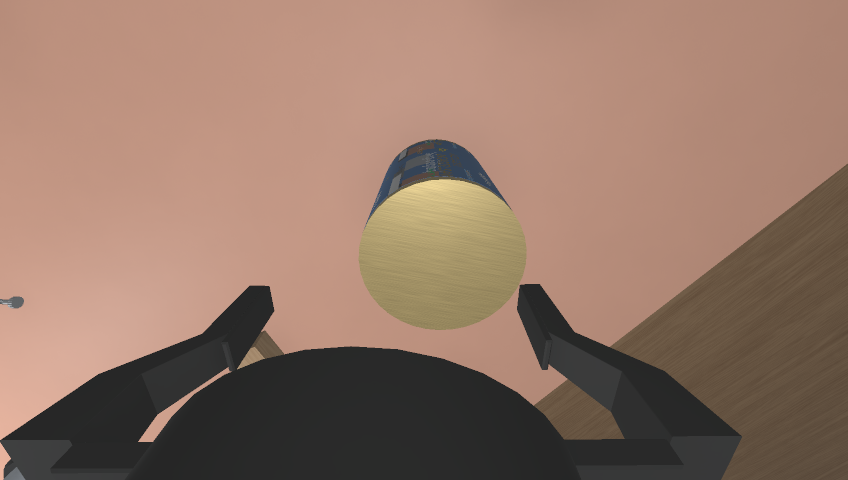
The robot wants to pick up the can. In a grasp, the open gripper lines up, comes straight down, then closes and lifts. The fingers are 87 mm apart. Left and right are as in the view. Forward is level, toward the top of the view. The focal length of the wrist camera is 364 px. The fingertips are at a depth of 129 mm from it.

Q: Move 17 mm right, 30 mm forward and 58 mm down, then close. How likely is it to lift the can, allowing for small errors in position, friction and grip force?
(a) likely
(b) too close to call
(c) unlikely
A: c

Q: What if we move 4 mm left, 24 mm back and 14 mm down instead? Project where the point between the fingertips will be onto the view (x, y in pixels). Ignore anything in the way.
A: [390, 328]

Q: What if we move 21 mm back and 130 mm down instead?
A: [408, 222]
